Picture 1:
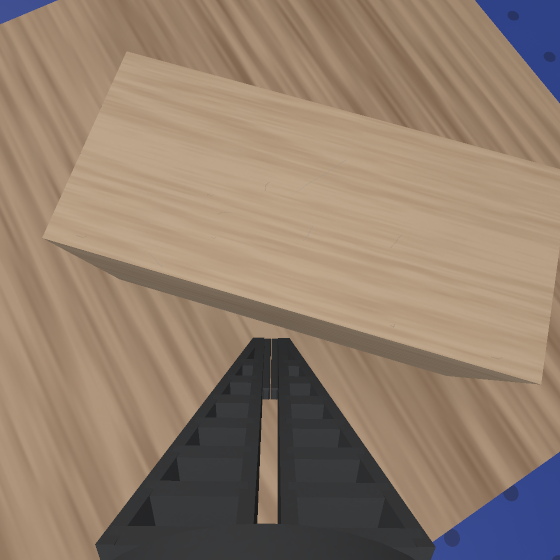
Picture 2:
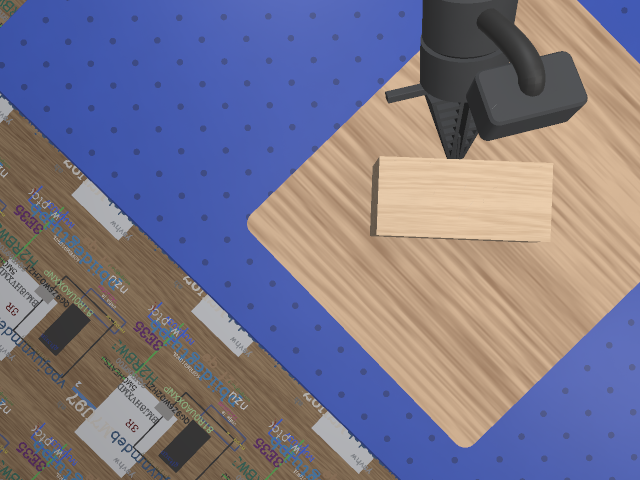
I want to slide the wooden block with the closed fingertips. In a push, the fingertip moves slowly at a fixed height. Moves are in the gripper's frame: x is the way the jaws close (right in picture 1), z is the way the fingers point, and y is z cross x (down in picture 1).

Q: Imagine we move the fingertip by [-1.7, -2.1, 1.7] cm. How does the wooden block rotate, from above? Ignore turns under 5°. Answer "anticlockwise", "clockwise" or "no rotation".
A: clockwise
